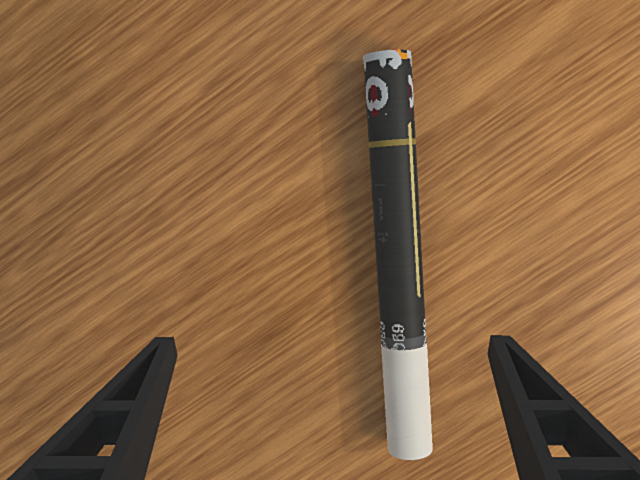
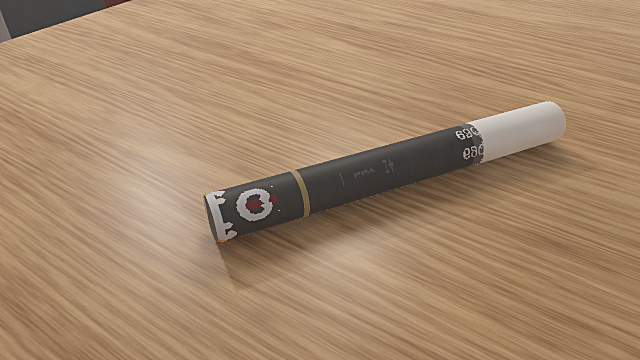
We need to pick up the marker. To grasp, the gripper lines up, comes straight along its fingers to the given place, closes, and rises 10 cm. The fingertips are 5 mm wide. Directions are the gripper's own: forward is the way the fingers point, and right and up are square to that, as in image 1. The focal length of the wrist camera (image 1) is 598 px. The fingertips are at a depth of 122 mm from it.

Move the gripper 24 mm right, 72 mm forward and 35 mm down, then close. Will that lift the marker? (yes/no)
no
